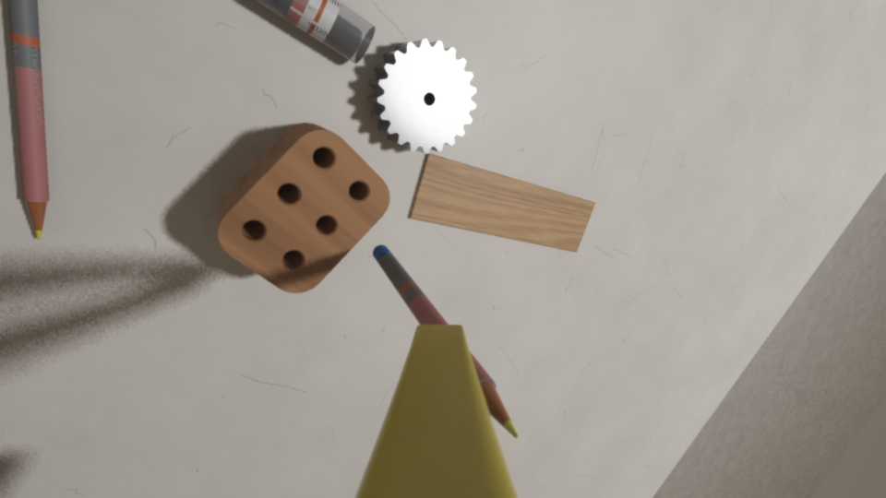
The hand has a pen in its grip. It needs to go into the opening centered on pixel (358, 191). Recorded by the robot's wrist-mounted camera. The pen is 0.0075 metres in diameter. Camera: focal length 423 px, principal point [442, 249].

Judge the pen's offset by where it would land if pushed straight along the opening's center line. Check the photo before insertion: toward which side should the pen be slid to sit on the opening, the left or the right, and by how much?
The left, 7.1 mm
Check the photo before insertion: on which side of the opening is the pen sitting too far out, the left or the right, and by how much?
The right, 7.1 mm
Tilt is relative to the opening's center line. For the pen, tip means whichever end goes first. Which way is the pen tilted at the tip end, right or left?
Right
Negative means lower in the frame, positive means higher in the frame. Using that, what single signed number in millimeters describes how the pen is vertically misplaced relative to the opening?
-28.5 mm
